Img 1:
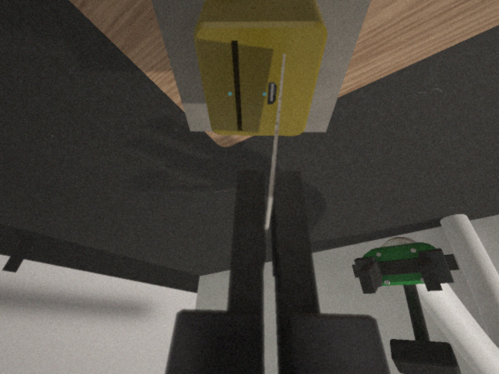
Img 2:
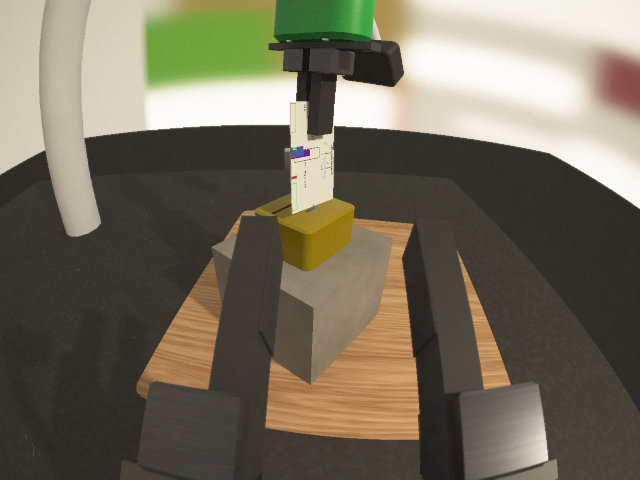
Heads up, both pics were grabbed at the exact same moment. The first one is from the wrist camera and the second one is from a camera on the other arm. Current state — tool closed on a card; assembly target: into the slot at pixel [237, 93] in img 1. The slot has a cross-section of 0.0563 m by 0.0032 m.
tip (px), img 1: [278, 104]
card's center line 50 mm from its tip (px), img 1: [272, 167]
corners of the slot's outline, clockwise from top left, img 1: [230, 40], [237, 40], [242, 130], [237, 130]
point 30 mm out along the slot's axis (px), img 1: [234, 129]
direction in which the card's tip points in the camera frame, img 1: [0.13, -0.77, 0.62]
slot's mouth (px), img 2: [294, 203]
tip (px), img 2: [313, 205]
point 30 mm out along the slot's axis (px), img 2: [295, 171]
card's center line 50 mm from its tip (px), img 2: [313, 146]
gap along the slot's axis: 6 mm
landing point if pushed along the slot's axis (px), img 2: [313, 212]
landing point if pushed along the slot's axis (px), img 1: [278, 98]
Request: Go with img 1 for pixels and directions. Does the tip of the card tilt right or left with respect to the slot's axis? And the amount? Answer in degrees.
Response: right, 6 degrees
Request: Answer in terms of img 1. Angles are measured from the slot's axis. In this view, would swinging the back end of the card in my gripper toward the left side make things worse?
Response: Yes
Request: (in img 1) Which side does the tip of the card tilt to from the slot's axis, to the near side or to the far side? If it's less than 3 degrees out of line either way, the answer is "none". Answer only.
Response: far side
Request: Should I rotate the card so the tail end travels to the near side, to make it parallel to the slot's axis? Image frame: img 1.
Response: no
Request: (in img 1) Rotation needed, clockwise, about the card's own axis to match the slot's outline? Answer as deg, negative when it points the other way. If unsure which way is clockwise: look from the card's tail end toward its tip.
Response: 0
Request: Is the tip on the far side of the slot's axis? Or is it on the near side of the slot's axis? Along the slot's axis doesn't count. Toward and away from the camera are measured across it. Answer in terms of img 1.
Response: far side
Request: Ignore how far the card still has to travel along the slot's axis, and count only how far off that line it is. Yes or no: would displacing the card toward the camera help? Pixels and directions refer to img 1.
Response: Yes
